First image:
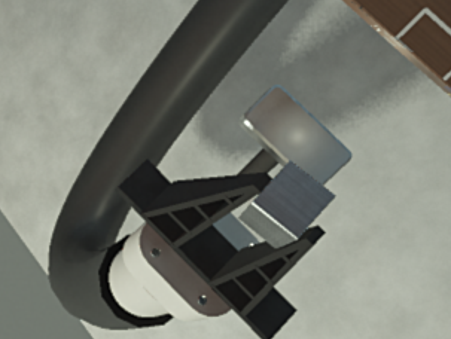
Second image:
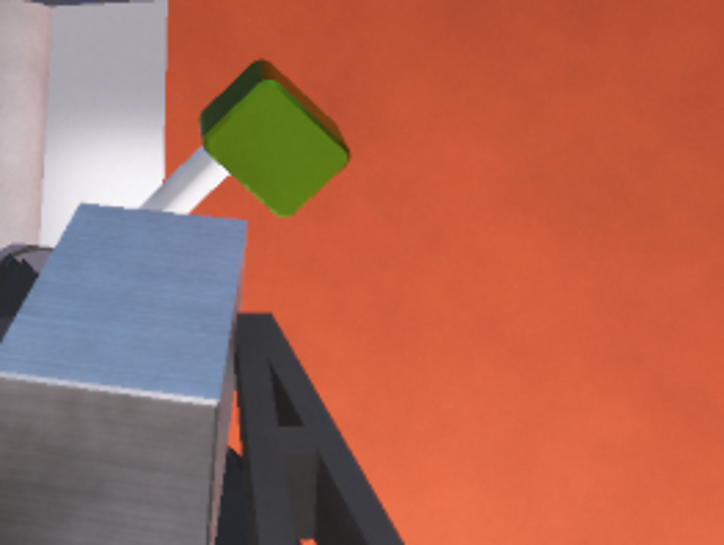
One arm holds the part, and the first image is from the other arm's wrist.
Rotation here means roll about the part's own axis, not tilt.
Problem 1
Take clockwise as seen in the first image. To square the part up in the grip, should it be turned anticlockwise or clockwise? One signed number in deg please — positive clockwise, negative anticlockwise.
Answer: +5

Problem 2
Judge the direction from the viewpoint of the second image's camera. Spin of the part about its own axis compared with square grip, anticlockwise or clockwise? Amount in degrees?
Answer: clockwise, 5°

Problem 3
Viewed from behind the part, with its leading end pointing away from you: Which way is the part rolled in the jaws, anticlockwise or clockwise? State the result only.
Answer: clockwise

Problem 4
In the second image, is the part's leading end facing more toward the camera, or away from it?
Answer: away

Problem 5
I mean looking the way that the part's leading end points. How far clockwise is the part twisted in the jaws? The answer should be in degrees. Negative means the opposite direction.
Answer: +5

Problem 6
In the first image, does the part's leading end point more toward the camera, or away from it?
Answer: toward
